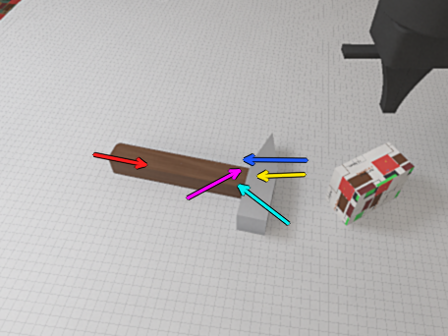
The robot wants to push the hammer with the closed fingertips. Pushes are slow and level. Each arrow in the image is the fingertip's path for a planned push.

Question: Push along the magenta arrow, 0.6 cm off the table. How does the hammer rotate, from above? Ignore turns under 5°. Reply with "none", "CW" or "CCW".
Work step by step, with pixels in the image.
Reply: The push goes from (188, 197) to (238, 170).
In the image, it goes mostly right.
The center of mass is at (253, 186).
The push's line passes above the center of mass.
Pushing right, above the center of mass, turns it clockwise.
Answer: CW
